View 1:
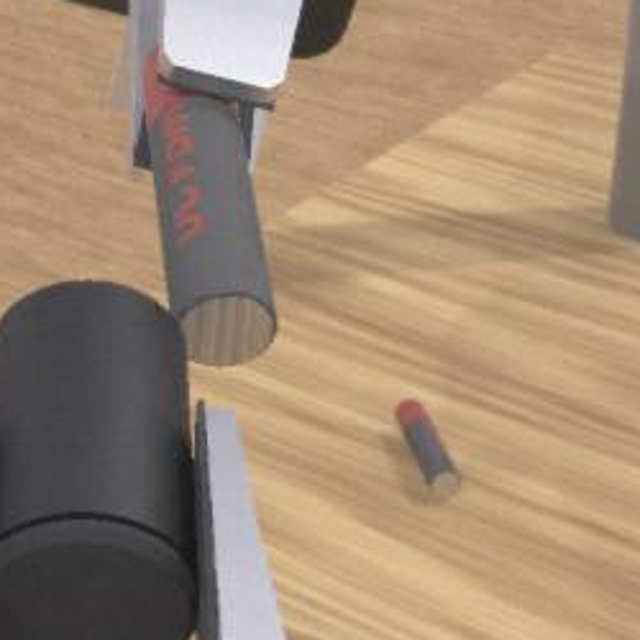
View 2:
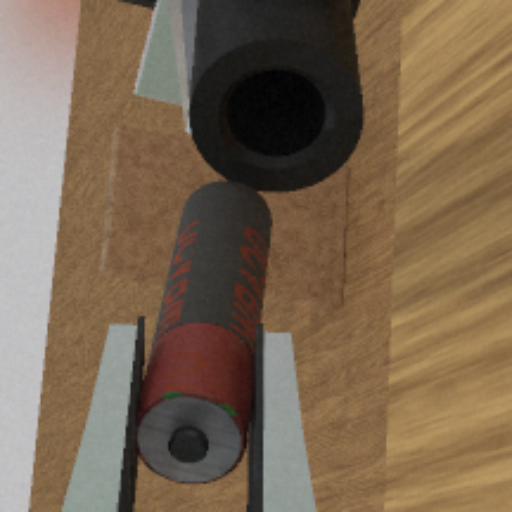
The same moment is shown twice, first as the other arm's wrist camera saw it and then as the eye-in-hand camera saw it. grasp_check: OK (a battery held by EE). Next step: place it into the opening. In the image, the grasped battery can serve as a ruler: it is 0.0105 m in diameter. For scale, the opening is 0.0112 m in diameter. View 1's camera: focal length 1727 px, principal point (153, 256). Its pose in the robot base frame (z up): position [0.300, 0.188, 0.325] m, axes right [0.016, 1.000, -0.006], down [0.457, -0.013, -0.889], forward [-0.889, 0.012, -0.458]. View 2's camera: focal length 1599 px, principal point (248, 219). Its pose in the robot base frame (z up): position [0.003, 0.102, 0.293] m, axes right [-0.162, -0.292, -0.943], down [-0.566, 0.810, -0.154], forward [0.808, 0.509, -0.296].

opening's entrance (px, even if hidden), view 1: (87, 358)
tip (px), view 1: (225, 332)
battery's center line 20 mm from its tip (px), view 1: (205, 201)
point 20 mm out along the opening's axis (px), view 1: (90, 236)
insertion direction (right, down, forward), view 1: [0.02, 0.61, -0.79]
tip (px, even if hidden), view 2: (227, 219)
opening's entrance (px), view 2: (276, 118)
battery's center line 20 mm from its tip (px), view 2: (212, 307)
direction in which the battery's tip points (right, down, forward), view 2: [0.07, -0.46, 0.89]
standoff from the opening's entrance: 1.7 mm
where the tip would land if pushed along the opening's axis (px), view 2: (227, 212)
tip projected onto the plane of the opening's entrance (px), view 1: (226, 343)

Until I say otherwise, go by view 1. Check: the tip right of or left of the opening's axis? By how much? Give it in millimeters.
13.6 mm right

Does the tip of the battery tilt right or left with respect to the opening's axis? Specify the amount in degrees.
3° right

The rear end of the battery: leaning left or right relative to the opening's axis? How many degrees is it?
3° left

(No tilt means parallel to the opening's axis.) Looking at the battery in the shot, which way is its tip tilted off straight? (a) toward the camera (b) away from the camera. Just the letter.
b

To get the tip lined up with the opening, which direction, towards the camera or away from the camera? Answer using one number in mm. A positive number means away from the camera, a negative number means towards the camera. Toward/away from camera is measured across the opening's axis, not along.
1.4

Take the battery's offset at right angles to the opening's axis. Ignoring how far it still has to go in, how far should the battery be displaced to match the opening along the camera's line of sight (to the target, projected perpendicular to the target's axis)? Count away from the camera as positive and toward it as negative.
+1.4 mm
